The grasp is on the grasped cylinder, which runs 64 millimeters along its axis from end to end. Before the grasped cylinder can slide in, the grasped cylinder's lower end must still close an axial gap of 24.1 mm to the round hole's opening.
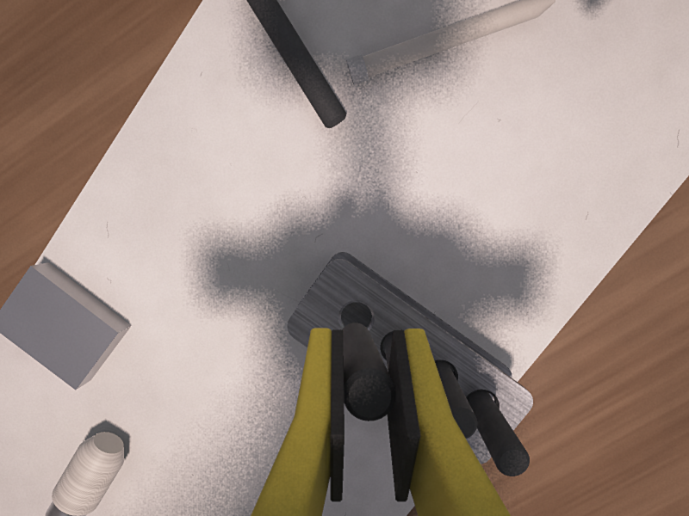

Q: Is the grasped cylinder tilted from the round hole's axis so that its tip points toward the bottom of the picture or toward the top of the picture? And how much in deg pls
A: down, 6.4 degrees

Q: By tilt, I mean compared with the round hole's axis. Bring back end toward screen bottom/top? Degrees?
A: Toward screen bottom, 6.4°

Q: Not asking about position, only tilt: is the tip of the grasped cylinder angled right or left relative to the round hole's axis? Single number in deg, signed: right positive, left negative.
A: -3.6

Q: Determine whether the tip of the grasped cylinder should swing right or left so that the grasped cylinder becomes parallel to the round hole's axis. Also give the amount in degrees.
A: right, 3.6 degrees

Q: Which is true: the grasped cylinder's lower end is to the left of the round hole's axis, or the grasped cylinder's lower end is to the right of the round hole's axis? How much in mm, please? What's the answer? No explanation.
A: 0 mm

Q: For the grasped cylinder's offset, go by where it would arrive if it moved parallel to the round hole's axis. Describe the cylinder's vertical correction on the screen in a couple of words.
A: Move it up
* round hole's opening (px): (356, 317)
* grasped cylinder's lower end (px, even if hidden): (354, 337)
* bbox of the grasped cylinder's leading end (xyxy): [342, 325, 367, 350]
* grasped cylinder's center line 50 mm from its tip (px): (365, 377)
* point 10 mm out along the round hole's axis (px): (355, 324)
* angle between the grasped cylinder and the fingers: 36.7 degrees
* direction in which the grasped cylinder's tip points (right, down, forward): [-0.02, -0.01, 1.00]
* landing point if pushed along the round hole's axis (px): (356, 319)
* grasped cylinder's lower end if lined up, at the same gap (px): (355, 335)
